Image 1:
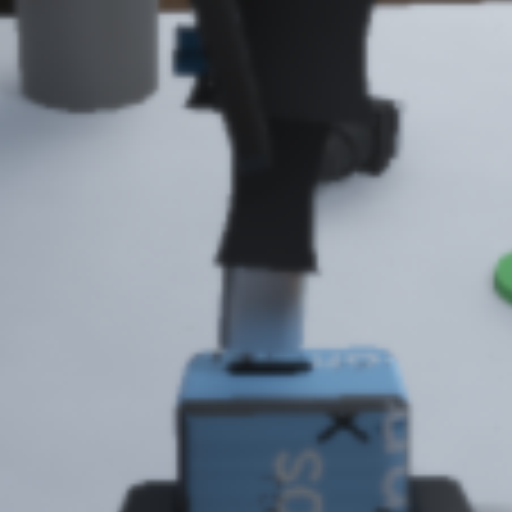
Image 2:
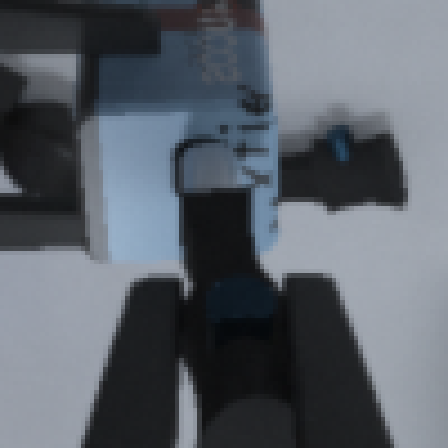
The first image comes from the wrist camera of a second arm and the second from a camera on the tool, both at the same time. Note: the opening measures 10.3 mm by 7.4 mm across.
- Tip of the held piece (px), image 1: (258, 349)
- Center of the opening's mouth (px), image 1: (269, 367)
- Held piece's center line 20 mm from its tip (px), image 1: (274, 178)
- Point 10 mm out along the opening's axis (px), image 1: (267, 282)
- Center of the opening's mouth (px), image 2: (200, 170)
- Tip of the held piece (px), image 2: (208, 171)
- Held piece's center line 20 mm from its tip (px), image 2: (226, 285)
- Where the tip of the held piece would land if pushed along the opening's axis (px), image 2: (208, 162)
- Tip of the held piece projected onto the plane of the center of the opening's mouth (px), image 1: (259, 365)
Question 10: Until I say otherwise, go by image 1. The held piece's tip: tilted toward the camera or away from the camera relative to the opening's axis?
Toward
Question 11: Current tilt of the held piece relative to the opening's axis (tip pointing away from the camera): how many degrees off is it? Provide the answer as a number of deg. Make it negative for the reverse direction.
-4
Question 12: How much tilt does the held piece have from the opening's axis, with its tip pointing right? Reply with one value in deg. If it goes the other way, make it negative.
-7
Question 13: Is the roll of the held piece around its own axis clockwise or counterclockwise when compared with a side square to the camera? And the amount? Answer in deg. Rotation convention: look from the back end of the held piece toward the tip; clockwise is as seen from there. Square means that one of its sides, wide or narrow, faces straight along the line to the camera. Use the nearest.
0°
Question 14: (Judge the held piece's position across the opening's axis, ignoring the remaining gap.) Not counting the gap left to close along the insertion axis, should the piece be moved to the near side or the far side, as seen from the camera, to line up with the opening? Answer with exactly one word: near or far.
near
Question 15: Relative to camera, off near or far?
Far
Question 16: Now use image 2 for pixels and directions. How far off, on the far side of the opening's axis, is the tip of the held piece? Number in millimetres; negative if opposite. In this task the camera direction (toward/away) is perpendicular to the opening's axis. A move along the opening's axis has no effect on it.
-1
